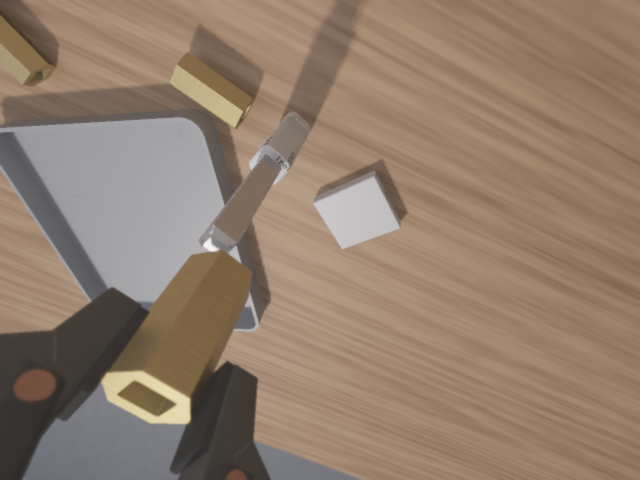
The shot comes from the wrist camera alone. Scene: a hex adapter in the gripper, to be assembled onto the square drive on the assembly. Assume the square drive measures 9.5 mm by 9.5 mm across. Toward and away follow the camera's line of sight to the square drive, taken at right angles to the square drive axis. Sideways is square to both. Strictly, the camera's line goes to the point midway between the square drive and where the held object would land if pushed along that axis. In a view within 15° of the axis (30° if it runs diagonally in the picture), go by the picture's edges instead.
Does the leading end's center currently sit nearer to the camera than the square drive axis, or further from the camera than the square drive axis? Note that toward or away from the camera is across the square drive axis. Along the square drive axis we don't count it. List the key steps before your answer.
Leading end at (221, 275), square drive at (215, 246)
Gap along the axis ≈ 8.2 mm
Pushed straight on, it lands at (231, 258)
Its miss has a component of 2.3 px further from the camera
Scale that way ≈ 2.35 px/mm
Offset = 2.3 / 2.35 = 1.0 mm
So: Further
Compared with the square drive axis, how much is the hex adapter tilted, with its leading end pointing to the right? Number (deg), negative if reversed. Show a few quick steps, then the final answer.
Leading end at (221, 275)
30 mm back along its center line: (167, 365)
If it were straight, that would be at (168, 365)
The difference has a component of 1.6 px to the left
At about 4.65 px/mm, that's 1.6 / 4.65 = 0.3 mm
Its back end leans asin(0.3 / 30) = 1° that way, so its leading end points to the right
So: 1
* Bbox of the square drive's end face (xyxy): [198, 231, 232, 260]
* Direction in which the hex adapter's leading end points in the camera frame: [0.16, -0.57, 0.81]
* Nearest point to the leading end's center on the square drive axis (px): (203, 263)
